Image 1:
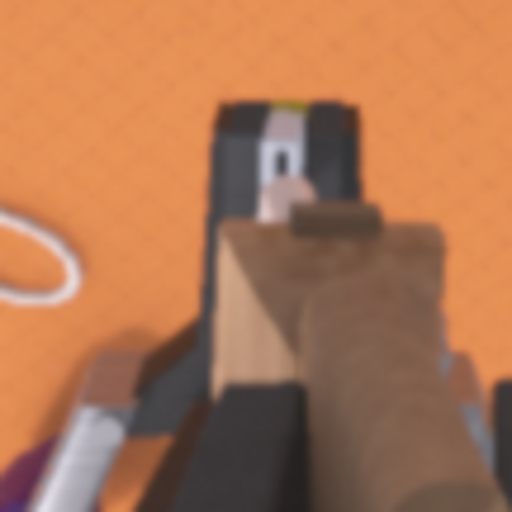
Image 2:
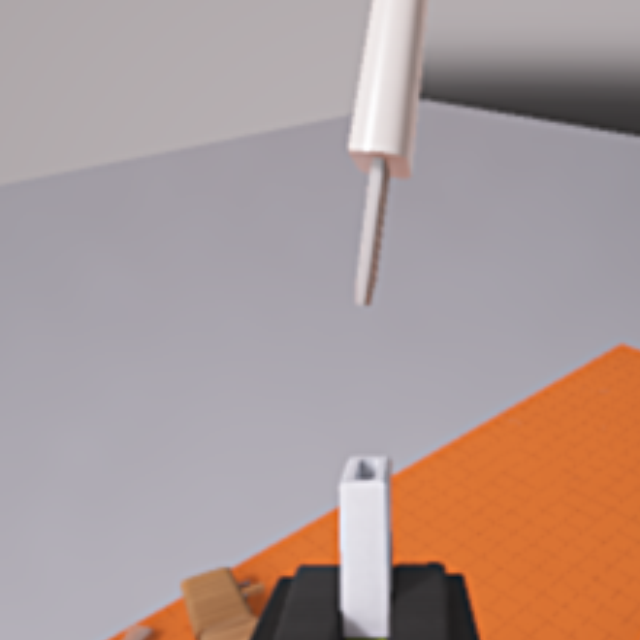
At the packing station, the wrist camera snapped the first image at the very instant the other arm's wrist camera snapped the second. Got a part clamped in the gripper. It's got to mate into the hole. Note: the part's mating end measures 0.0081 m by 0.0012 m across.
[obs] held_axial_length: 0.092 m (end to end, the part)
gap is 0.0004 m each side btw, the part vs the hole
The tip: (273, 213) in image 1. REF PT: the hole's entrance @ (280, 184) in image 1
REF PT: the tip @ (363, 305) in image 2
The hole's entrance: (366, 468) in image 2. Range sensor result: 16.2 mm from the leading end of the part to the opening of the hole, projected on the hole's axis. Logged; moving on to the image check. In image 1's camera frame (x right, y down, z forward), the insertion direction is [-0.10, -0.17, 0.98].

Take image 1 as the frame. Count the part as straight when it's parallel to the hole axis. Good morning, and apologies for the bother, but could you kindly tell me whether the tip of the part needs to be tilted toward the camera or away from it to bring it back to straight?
Toward
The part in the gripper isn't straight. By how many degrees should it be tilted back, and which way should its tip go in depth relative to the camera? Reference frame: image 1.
4°, tip toward the camera
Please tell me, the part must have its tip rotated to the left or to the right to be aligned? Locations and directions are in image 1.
To the right.
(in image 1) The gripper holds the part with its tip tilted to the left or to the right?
The tip is tilted to the left.
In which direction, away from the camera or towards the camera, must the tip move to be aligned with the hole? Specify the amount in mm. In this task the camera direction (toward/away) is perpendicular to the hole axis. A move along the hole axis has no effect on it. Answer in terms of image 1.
away, 1.3 mm
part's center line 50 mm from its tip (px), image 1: (330, 372)
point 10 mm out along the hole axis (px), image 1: (276, 208)
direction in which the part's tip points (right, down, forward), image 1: [-0.25, -0.12, 0.96]
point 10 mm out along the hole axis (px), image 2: (364, 368)
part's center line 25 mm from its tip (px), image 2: (396, 50)
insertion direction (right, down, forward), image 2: [0.01, 0.99, 0.10]
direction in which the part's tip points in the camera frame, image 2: [-0.13, 0.99, 0.04]
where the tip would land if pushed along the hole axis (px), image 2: (367, 465)
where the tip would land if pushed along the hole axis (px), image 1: (280, 174)
